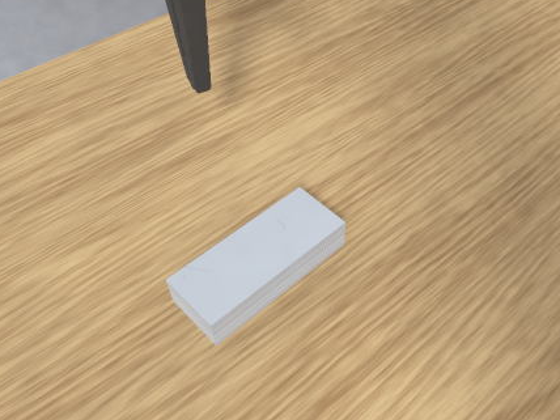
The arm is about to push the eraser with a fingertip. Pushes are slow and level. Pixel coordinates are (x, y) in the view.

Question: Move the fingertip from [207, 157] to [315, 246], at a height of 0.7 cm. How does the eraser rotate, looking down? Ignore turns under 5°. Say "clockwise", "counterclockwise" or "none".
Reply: clockwise
